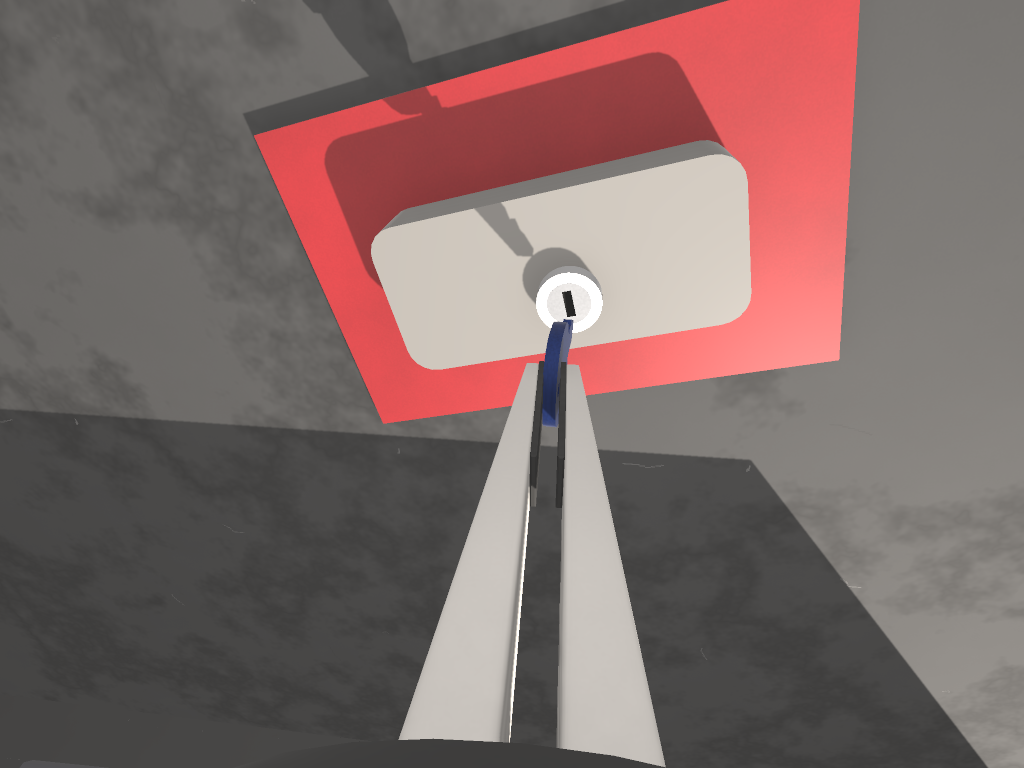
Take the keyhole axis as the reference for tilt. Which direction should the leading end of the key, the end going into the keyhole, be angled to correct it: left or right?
left

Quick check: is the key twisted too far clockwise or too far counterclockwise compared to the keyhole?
clockwise

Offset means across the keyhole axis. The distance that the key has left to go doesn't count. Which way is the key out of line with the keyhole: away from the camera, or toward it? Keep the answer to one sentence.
It is out of line away from the camera.

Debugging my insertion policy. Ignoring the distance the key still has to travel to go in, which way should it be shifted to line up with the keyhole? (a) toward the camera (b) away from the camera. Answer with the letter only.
a
